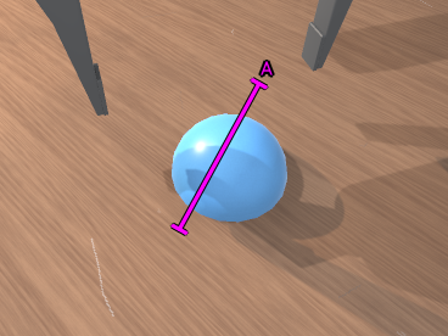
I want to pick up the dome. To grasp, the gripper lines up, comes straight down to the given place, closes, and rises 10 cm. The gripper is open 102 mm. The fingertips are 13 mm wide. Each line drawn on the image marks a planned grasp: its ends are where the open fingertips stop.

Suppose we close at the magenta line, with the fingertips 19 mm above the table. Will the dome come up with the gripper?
No.
